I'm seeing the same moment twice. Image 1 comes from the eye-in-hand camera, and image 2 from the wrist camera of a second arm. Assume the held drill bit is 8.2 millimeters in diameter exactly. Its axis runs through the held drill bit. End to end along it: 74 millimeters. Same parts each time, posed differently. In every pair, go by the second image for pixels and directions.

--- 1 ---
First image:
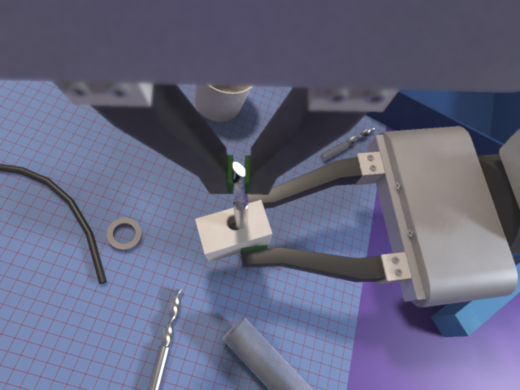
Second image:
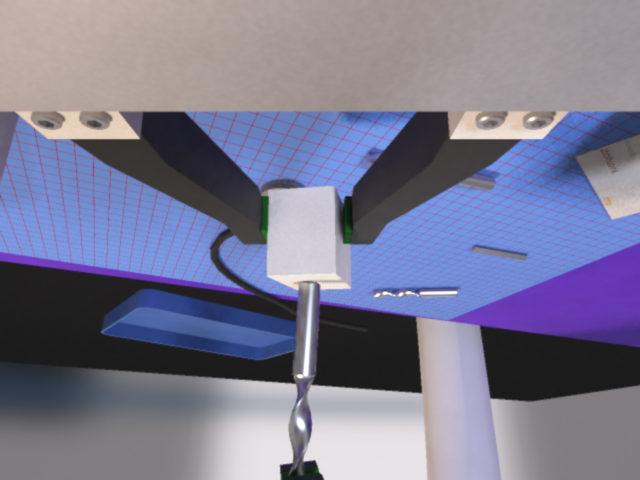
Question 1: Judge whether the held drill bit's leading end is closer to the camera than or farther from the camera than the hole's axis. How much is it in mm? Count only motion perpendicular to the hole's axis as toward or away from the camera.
4 mm closer
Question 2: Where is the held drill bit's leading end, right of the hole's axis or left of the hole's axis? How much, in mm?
1 mm right
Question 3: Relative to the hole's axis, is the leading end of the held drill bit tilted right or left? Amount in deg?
4.0 degrees right
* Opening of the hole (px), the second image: [307, 283]
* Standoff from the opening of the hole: 0 mm

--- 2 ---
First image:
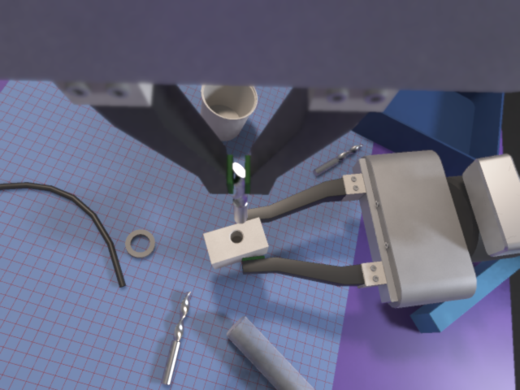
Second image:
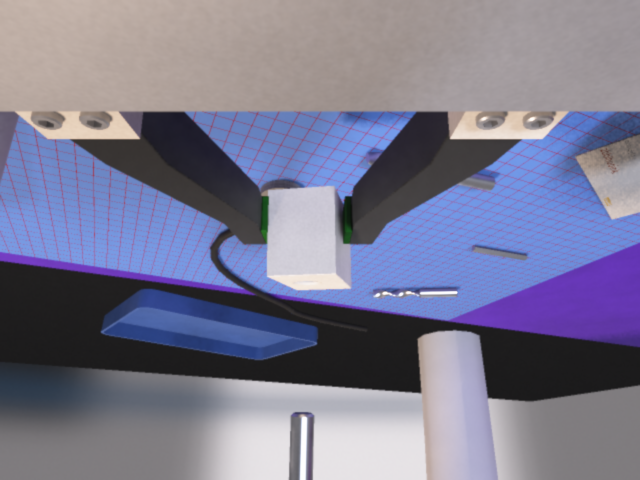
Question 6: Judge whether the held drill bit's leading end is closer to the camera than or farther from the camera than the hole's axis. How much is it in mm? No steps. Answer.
4 mm closer
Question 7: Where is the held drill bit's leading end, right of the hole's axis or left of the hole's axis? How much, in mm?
2 mm left
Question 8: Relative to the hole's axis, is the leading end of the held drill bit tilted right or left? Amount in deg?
1.7 degrees right
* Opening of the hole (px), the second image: [307, 283]
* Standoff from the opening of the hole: 46 mm

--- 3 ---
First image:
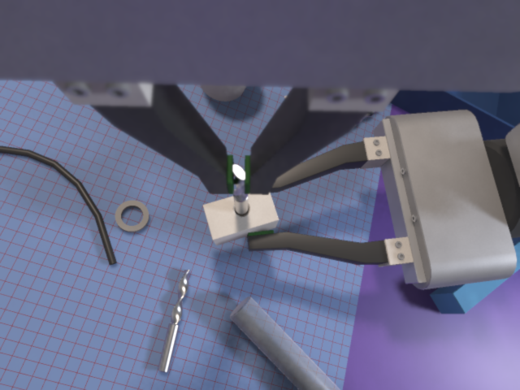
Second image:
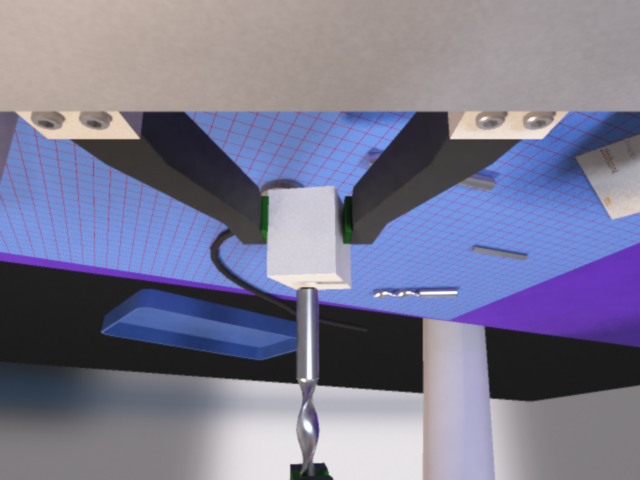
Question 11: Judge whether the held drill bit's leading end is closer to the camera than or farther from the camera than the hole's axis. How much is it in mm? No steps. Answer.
0 mm
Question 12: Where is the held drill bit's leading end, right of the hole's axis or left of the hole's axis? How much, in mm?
0 mm
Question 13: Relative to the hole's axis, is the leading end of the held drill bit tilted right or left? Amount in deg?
0.0 degrees
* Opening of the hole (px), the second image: [307, 283]
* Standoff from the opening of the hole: 2 mm

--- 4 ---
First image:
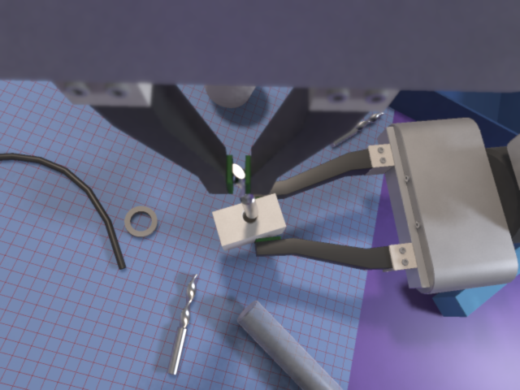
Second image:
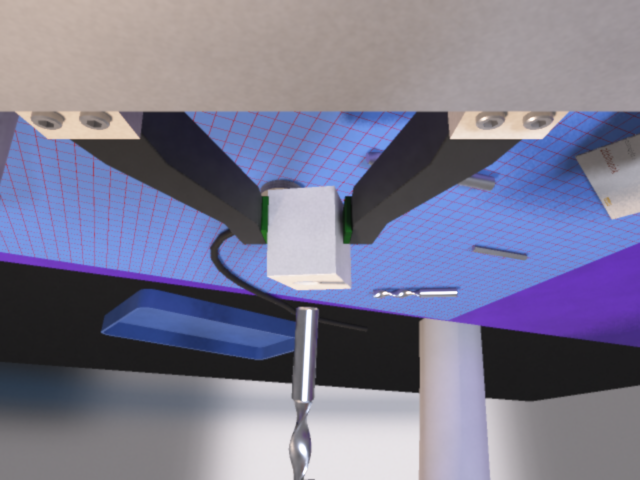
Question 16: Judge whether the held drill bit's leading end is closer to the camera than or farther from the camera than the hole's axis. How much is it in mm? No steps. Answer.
1 mm closer
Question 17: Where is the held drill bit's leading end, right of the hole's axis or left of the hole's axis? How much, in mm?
0 mm
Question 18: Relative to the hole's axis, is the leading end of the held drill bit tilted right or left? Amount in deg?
3.2 degrees right
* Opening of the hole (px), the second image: [307, 283]
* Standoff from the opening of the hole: 9 mm

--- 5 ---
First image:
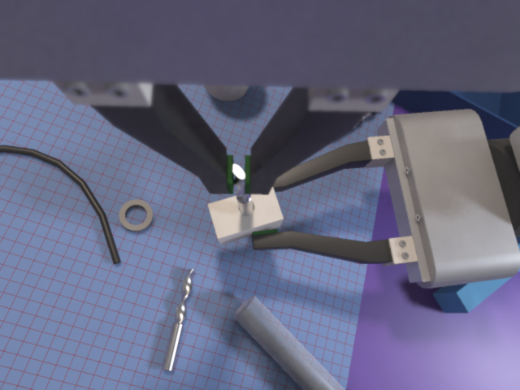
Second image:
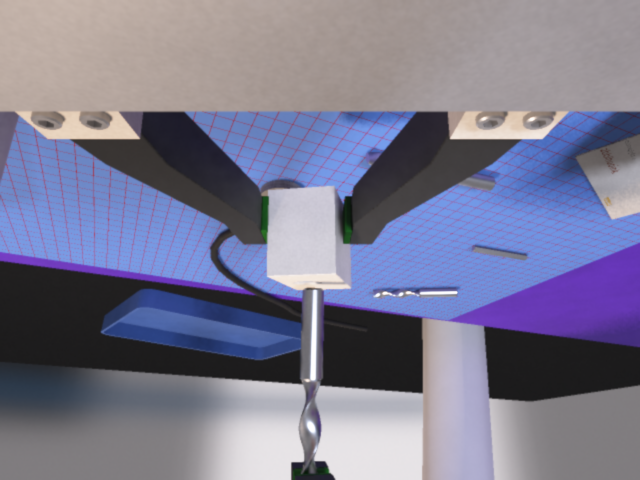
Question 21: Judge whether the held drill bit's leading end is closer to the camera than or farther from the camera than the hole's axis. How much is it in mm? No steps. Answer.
0 mm
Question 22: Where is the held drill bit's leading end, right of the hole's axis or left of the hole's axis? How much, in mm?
2 mm right
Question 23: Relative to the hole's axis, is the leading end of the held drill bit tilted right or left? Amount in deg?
1.7 degrees right
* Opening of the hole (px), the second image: [307, 283]
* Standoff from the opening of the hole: 2 mm

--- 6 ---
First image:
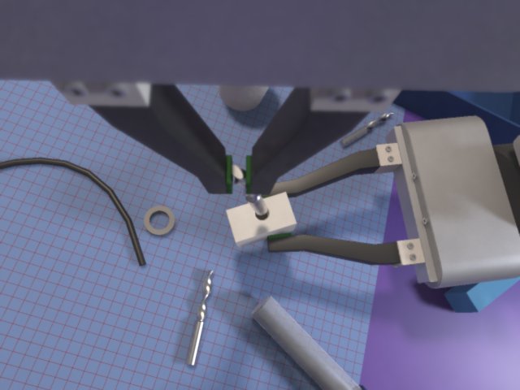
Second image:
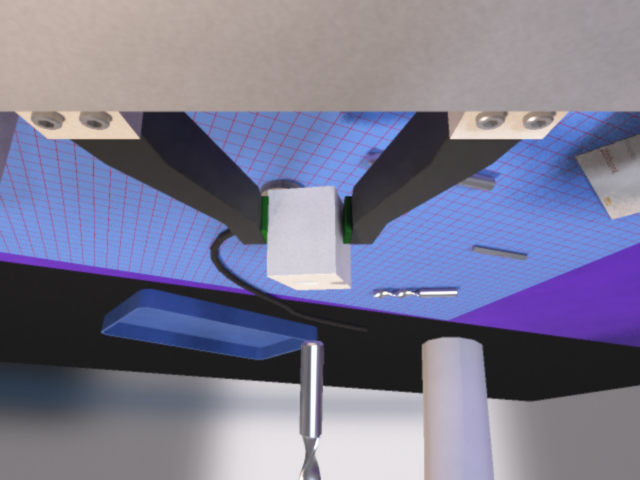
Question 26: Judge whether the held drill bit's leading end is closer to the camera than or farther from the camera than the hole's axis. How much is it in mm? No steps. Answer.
0 mm
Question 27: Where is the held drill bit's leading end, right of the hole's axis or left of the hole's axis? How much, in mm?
2 mm right
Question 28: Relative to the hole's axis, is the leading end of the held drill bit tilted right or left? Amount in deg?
1.4 degrees right
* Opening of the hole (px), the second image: [307, 283]
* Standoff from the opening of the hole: 22 mm
